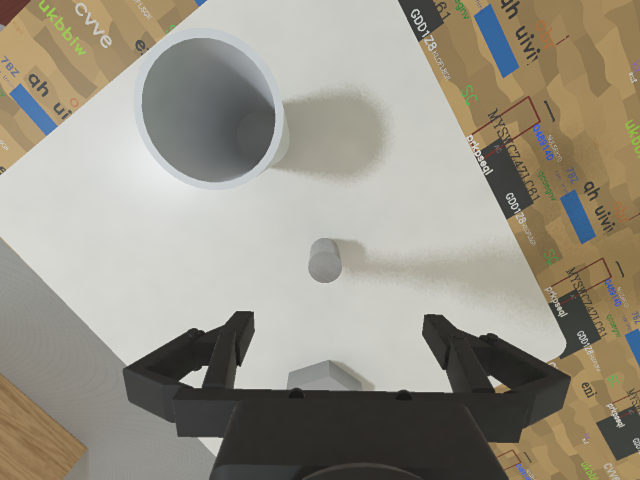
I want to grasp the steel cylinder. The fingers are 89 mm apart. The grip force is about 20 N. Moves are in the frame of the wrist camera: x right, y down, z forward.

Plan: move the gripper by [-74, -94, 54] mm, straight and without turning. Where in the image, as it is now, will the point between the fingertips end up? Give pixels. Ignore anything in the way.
[231, 170]

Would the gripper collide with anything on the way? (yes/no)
yes
